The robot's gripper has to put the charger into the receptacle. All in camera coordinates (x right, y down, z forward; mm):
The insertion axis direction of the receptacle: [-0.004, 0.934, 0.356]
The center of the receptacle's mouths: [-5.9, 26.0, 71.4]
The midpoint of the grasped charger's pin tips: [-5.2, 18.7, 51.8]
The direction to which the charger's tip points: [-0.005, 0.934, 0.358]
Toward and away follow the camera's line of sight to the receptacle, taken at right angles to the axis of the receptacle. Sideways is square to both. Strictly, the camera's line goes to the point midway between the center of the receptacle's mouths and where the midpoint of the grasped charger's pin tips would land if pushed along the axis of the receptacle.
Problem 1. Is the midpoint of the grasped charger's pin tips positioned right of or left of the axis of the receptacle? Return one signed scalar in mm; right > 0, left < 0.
-1.1

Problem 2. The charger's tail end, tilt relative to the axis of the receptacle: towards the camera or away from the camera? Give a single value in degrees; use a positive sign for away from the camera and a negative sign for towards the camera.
-0.1

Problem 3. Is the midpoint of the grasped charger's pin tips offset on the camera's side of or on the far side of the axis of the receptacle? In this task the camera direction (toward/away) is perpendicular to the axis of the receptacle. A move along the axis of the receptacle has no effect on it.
Camera's side

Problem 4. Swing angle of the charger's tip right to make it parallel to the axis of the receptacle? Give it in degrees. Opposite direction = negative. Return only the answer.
0.0
